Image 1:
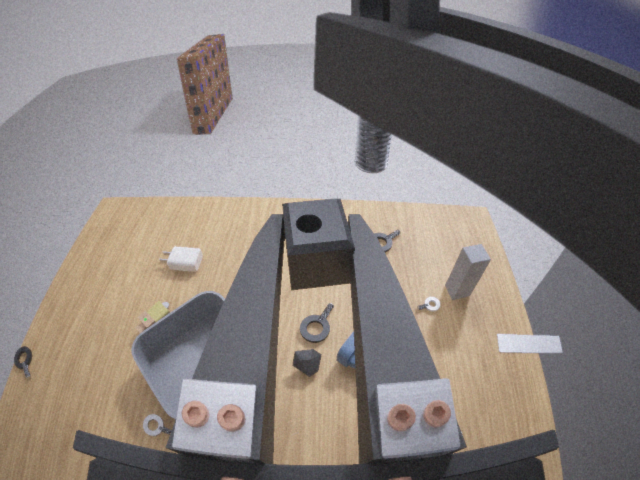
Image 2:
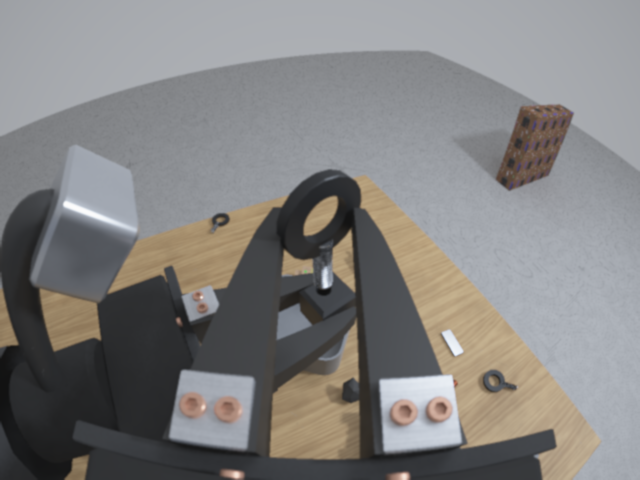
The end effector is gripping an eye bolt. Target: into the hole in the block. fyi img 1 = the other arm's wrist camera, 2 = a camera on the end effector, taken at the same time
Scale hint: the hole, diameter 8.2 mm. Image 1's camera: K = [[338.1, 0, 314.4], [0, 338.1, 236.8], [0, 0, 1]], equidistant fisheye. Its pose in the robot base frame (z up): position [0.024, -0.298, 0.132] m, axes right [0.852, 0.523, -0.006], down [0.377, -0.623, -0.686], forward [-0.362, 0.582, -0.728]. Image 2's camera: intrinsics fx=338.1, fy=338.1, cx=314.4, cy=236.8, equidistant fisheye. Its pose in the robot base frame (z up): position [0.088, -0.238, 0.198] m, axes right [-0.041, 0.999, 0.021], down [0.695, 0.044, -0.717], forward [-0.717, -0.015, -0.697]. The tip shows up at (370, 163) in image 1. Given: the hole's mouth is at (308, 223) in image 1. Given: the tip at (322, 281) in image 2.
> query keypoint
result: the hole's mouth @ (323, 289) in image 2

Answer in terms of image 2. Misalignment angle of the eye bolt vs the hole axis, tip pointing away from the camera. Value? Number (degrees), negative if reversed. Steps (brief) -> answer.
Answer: If it were straight, the eye bolt would be seen about 37° from end-on
It's seen about 37° from end-on
Its rear end leans 37 - 37 = 0°
=> 0

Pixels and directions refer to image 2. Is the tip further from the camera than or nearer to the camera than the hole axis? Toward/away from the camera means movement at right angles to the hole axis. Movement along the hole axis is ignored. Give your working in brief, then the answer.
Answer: Image 2: tip at (322, 281), hole at (323, 289)
Image 1: tip at (370, 163), hole at (308, 223)
Let g be the gap along the axis, d the offset away from image 2's camera, and s the offset to the right in image 2
s ≈ -0.5 mm
In image 2 it looks 3.2 mm out along the axis: 0.59 g + 0.81 d = 3.2
In image 1 it looks 14.5 mm across the axis (right is positive): -0.84 d + 0.55 s = 14.5
Solving: g = 29.6 mm, d = -17.6 mm
=> Nearer

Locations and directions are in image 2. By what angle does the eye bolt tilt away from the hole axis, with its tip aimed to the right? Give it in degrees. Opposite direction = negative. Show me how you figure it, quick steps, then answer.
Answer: Tip at (322, 281)
50 mm back along its center line: (320, 182)
If it were straight, that would be at (326, 182)
The difference has a component of 6.1 px to the left
At about 3.25 px/mm, that's 6.1 / 3.25 = 1.9 mm
Its rear end leans asin(1.9 / 50) = 2° that way, so its tip points to the right
=> 2
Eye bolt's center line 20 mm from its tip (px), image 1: (379, 85)
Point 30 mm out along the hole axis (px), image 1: (307, 140)
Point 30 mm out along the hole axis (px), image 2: (325, 250)
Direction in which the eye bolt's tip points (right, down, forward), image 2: [0.03, 0.70, 0.71]
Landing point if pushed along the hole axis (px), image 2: (321, 318)
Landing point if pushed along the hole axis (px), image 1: (358, 247)

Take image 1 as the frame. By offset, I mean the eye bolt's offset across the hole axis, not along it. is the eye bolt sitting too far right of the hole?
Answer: yes

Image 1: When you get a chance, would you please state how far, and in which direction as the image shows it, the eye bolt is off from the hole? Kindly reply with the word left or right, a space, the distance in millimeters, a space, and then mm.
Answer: right 15.5 mm
